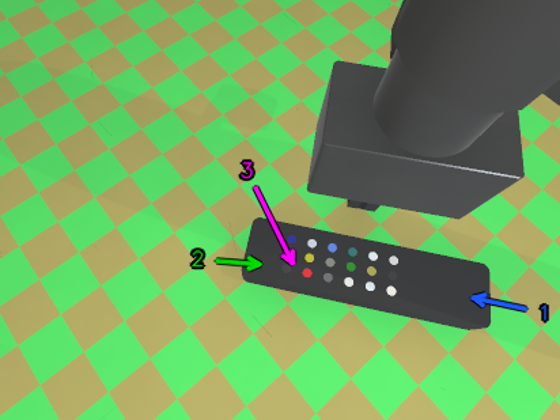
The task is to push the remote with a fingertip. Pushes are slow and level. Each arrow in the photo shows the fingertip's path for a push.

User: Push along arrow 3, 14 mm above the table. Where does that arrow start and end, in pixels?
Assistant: From (255, 187) to (292, 263)

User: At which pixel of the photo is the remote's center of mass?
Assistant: (362, 272)

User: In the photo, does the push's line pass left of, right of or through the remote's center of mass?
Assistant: Left of it

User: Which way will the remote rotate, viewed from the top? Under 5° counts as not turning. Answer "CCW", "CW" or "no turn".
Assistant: CCW
